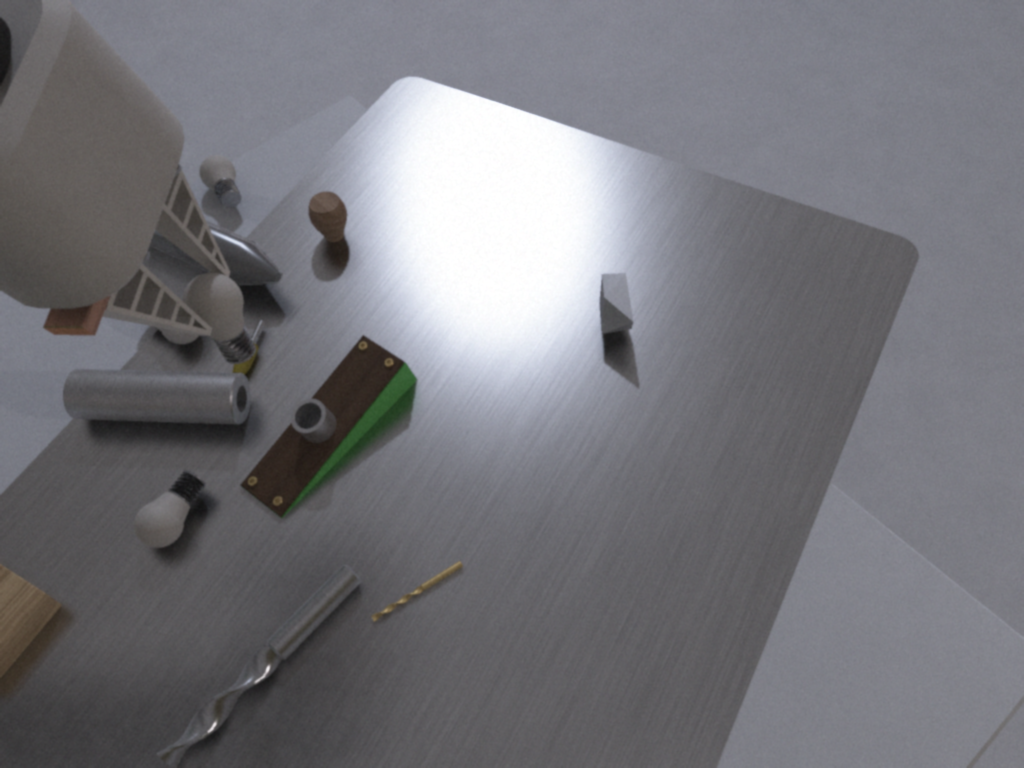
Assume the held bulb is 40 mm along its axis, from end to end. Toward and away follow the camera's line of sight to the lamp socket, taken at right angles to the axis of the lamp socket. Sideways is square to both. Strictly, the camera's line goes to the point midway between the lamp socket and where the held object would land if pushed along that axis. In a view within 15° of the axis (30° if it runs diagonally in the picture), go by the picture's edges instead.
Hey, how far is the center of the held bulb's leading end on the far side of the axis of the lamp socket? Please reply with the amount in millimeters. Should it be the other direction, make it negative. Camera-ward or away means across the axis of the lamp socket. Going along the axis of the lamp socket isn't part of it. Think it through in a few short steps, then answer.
Leading end at (240, 353), lamp socket at (308, 415)
Gap along the axis ≈ 82.2 mm
Pushed straight in, it lands at (314, 423)
Its miss has a component of 9.8 px closer to the camera
Scale that way ≈ 1.69 px/mm
Offset = 9.8 / 1.69 = 5.8 mm
Answer: -5.8
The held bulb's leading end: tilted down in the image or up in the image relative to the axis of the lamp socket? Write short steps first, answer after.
Leading end at (240, 353)
30 mm back along its center line: (212, 299)
If it were straight, that would be at (205, 320)
The difference has a component of 20.2 px up in the image
At about 2.59 px/mm, that's 20.2 / 2.59 = 7.8 mm
Its rear end leans asin(7.8 / 30) = 15° that way, so its leading end points down in the image
Answer: down
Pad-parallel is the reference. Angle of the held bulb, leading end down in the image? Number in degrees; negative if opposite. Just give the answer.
20
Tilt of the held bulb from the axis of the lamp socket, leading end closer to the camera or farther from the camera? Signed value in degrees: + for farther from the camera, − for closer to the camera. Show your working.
Leading end at (240, 353)
30 mm back along its center line: (212, 299)
If it were straight, that would be at (205, 320)
The difference has a component of 13.8 px farther from the camera
At about 2.02 px/mm, that's 13.8 / 2.02 = 6.8 mm
Its rear end leans asin(6.8 / 30) = 13° that way, so its leading end points closer to the camera
Answer: -13
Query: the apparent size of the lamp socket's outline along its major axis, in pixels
29 px
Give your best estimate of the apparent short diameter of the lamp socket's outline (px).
24 px
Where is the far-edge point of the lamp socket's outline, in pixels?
(299, 407)
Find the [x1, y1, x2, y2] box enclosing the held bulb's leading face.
[224, 342, 256, 364]
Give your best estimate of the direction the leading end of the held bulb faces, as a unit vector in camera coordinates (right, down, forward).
[0.15, 0.69, 0.71]
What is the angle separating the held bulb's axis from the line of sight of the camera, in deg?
53 deg
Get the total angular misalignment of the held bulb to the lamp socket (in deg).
20 deg
